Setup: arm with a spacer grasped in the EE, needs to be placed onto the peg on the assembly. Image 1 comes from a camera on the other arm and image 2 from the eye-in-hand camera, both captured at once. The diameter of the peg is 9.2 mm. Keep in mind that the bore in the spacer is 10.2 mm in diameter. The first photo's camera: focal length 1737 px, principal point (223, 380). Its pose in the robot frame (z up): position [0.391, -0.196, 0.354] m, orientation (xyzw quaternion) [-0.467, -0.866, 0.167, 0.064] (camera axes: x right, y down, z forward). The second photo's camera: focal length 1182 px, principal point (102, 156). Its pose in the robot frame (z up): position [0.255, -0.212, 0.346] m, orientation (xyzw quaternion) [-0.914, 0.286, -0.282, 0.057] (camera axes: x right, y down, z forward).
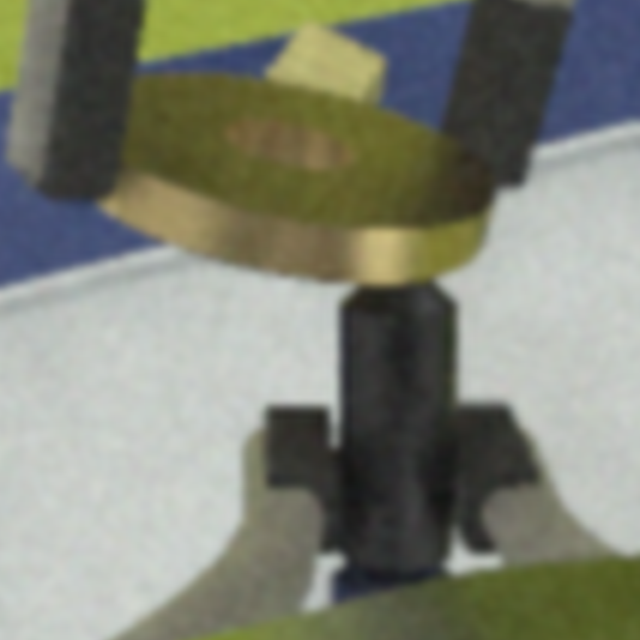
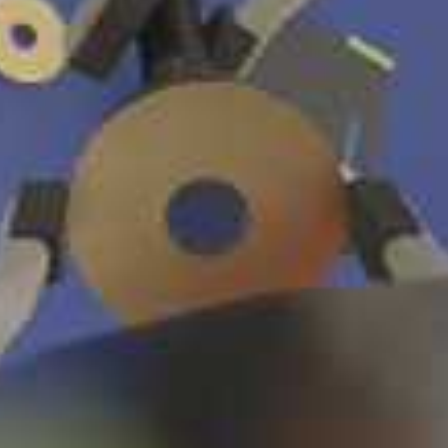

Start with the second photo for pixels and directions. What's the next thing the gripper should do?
Swing the spacer's back end 17 degrees away from the camera, pivoting on its leading end. Move the spacer 13.0 mm towards the camera. Then guide it straight on.
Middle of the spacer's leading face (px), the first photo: (278, 196)
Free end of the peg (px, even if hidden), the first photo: (398, 277)
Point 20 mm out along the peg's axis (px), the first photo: (402, 6)
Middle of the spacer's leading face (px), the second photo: (204, 204)
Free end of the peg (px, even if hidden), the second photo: (182, 96)
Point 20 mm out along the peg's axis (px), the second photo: (202, 194)
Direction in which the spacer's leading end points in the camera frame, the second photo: [0.01, -0.31, 0.95]
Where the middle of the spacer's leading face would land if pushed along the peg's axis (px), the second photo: (199, 182)
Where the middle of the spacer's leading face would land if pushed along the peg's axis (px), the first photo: (278, 256)
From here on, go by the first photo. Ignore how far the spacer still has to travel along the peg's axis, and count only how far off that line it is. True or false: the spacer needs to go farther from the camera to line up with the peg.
False
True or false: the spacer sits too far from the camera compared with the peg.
True
